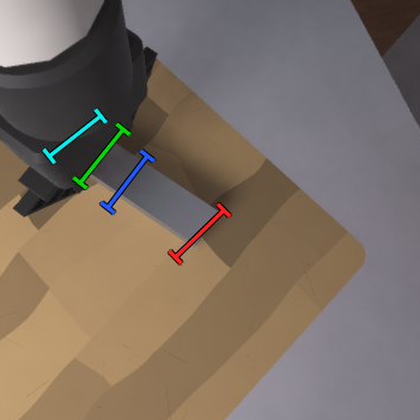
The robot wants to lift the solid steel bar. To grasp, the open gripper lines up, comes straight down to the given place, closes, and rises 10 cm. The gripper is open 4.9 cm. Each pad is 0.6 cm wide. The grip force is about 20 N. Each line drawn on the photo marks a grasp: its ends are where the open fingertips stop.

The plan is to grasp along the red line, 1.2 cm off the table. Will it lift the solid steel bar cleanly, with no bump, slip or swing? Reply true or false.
false
